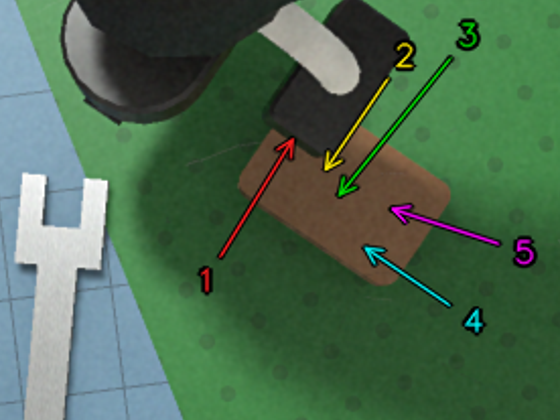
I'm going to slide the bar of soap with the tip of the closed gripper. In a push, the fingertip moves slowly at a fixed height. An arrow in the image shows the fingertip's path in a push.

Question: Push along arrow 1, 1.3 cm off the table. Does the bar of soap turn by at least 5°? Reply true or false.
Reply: true
